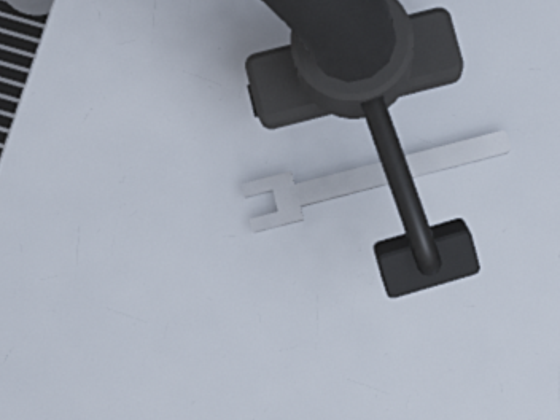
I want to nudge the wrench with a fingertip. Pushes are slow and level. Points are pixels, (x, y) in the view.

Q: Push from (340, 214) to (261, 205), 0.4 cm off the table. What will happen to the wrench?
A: It slides, and turns clockwise by about 15° (seen from above).
